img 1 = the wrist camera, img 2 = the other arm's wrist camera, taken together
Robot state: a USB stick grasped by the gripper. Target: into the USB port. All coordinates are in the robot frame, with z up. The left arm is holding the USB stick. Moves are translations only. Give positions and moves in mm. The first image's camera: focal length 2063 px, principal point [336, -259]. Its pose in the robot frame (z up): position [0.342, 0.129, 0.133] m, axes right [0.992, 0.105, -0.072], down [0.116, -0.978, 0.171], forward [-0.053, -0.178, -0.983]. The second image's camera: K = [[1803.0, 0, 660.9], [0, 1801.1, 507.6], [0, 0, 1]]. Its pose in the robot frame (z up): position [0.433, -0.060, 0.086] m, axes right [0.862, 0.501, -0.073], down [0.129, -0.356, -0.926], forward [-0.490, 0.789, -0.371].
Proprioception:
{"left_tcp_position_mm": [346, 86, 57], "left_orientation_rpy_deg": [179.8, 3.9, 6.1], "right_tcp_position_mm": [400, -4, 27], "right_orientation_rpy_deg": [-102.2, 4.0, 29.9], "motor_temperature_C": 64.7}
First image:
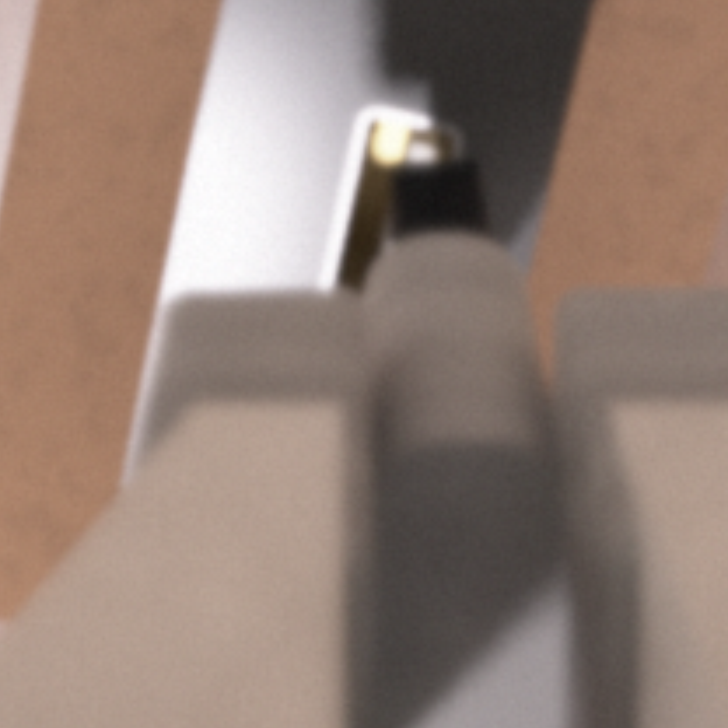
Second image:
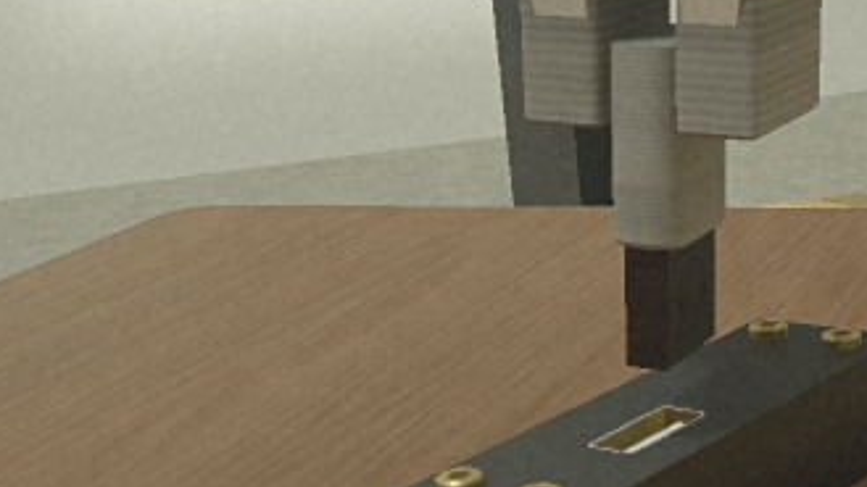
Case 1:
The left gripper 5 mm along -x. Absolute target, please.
[341, 86, 57]

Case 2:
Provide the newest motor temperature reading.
64.7 C

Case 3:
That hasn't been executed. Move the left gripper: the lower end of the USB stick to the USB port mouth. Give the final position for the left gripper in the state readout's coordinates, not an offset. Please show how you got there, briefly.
Now at [346, 86, 57]
Move by [-3, -2, -8]
x: 346 - 3 = 343
y: 86 - 2 = 84
z: 57 - 8 = 49
So: [343, 84, 49]
